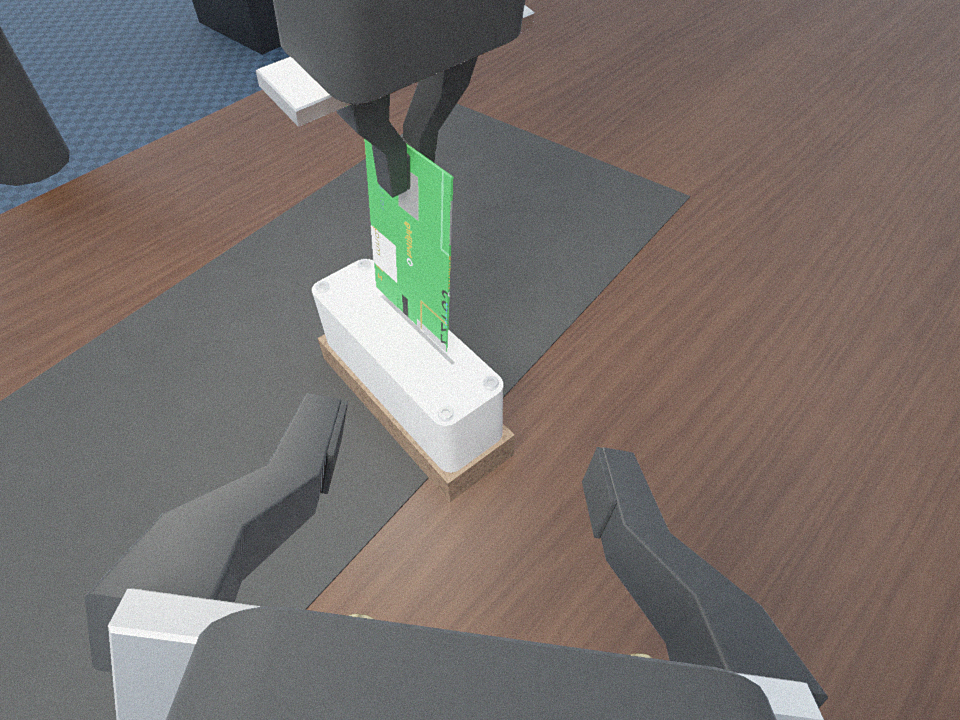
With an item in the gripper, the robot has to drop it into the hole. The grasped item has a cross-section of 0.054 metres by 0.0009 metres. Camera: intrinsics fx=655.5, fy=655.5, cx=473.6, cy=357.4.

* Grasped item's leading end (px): [410, 318]
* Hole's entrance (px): [416, 328]
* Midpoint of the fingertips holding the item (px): [405, 180]
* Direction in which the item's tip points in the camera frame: [-0.05, 0.69, 0.73]
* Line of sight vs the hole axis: 43°
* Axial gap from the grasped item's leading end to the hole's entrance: 2.7 mm
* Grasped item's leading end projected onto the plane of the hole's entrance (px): [410, 322]

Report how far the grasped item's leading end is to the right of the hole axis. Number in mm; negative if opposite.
-2.1

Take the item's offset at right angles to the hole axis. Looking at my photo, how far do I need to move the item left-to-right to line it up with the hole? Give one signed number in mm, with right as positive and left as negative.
+2.1 mm

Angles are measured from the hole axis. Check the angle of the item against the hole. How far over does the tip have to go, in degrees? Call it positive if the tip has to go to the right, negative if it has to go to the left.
+5°

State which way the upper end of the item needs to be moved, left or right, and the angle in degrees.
Left, 5 degrees

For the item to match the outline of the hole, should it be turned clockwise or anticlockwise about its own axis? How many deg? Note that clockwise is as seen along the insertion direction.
0°

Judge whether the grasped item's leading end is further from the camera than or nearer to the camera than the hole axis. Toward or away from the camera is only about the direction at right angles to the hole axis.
Further

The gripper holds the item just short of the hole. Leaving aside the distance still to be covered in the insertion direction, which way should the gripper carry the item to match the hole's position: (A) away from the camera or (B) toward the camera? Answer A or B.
B
